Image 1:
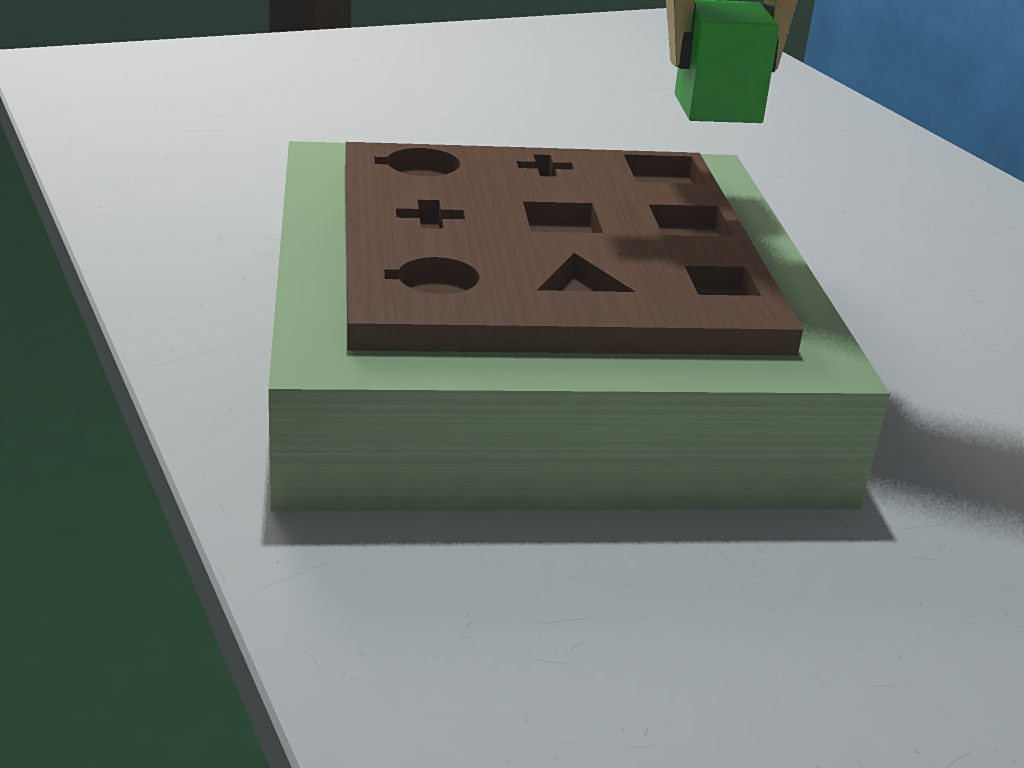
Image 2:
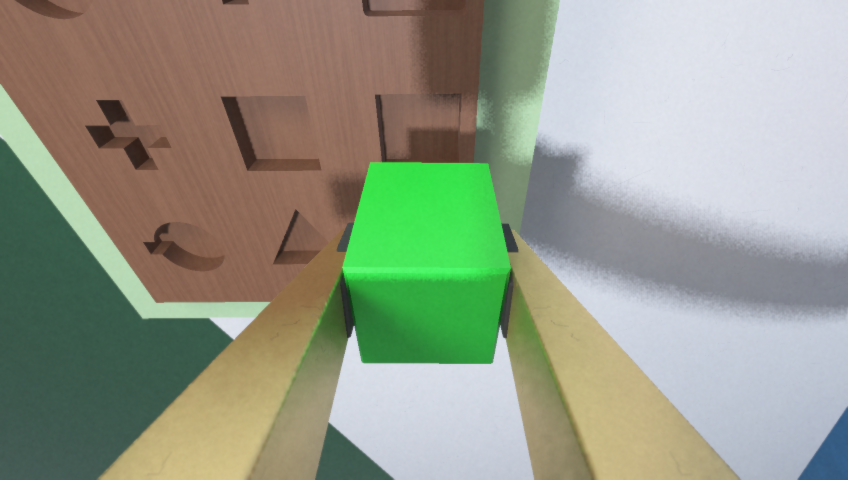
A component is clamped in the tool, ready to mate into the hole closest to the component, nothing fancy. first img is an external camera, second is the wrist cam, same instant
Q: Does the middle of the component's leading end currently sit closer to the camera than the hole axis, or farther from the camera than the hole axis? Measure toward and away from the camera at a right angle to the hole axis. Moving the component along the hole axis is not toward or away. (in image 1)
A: farther
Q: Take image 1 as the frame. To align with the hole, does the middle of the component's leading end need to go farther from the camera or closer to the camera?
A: closer
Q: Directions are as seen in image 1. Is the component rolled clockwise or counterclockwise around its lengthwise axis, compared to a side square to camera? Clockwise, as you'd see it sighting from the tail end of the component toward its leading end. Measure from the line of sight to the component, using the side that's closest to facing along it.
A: counterclockwise
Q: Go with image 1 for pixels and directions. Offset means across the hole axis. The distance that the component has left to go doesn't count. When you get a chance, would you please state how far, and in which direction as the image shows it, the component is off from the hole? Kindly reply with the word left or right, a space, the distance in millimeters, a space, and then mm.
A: right 4.5 mm
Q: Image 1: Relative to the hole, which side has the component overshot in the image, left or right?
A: Right
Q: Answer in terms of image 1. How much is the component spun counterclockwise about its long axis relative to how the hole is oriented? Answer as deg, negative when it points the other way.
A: -1
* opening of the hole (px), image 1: (691, 220)
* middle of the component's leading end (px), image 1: (717, 109)
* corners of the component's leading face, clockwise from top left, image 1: (676, 96), (743, 98), (760, 123), (690, 120)
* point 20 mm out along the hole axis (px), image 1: (696, 182)
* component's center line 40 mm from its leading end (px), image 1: (730, 26)
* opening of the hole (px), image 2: (419, 134)
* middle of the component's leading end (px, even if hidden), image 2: (429, 209)
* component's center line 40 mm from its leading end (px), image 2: (427, 300)
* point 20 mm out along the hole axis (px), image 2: (418, 156)
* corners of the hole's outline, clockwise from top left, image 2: (374, 94), (461, 93), (458, 170), (382, 170)
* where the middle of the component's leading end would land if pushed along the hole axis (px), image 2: (429, 134)
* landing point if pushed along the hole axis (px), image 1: (700, 220)
